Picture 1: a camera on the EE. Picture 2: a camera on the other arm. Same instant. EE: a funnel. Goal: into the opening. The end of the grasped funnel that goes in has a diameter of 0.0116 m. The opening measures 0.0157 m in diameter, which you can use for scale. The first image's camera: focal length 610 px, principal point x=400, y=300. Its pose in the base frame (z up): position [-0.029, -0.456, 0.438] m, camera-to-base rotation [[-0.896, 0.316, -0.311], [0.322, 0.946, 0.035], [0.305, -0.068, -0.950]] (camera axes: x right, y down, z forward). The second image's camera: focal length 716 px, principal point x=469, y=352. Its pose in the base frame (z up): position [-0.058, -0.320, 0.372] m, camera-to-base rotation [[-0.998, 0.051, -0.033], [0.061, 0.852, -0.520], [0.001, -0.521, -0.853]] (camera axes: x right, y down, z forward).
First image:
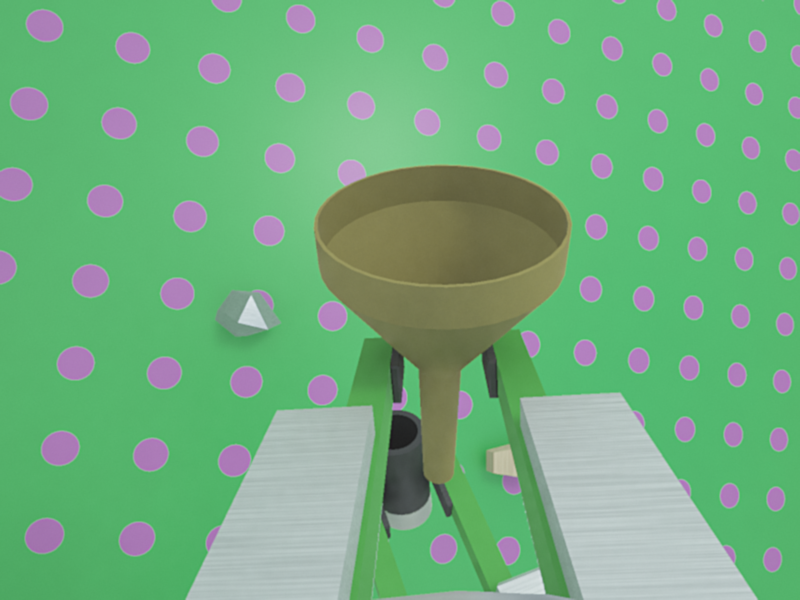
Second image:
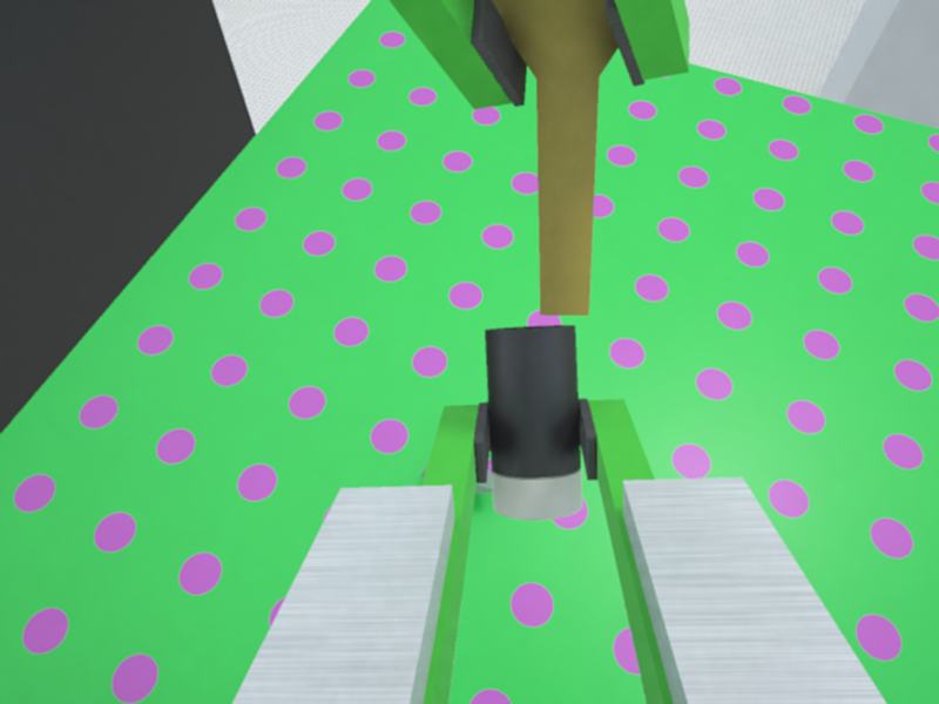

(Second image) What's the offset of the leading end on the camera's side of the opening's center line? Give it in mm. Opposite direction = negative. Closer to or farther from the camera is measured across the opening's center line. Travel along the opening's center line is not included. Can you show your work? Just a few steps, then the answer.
The second image: leading end at x=564, y=314, opening at x=529, y=327
The first image: leading end at x=438, y=471, opening at x=394, y=431
Let g be the gap along the axis, d the offset away from the second image's camera, and s the offset to the right in the second image
s ≈ 7.2 mm
In the second image it looks 2.1 mm out along the axis: 1.0 g + 0.03 d = 2.1
In the first image it looks -13.7 mm out along the axis: 0.68 g + 0.72 d + 0.15 s = -13.7
Solving: g = 2.8 mm, d = -23.2 mm
Answer: 23.2
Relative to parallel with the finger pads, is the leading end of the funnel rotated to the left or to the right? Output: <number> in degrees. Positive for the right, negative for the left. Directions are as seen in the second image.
-3
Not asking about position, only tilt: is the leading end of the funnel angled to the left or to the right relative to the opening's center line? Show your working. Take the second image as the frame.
Leading end at x=564, y=314
50 mm back along its center line: x=568, y=42
If it were straight, that would be at x=553, y=45
The difference has a component of 14.5 px to the right
At about 5.48 px/mm, that's 14.5 / 5.48 = 2.6 mm
Its tail end leans asin(2.6 / 50) = 3° that way, so its leading end points to the left
Answer: left
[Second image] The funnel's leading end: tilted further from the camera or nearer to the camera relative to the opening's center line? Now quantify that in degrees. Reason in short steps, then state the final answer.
If it were straight, the funnel would be seen about 89° from end-on
It's seen about 88° from end-on
Its tail end leans 89 - 88 = 1° nearer to the camera, so its leading end points further from the camera
Answer: 1° further
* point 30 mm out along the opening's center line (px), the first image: x=385, y=364
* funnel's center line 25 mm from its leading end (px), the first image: x=439, y=413
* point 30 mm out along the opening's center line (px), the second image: x=523, y=191
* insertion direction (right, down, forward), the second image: [0.05, 1.00, 0.06]
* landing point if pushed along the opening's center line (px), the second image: x=565, y=330
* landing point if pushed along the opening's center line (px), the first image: x=439, y=477
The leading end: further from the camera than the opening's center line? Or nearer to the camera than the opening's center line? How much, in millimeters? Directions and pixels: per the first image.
20.8 mm nearer
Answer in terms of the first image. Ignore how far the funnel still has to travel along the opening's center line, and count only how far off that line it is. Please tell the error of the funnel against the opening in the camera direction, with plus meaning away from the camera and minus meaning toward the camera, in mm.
-20.8 mm
